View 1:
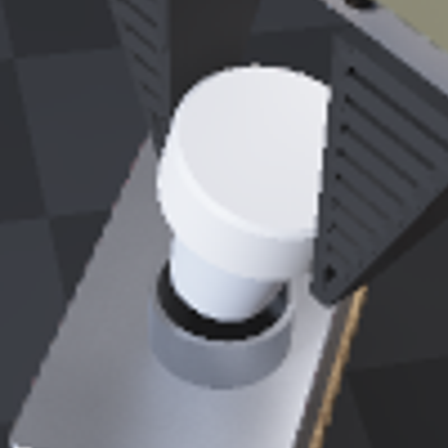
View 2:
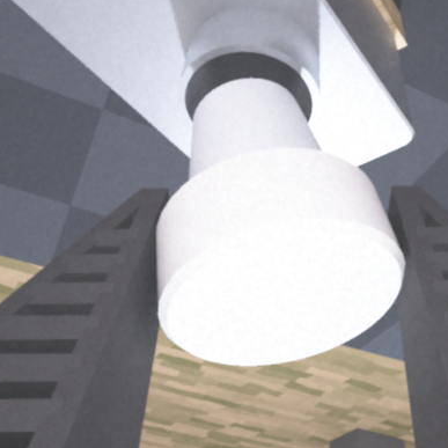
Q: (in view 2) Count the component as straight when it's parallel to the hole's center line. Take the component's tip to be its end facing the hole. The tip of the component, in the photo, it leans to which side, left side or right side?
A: left

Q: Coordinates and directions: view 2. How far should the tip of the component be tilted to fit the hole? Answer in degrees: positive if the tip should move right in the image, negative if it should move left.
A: +12°

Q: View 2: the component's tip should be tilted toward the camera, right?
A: yes
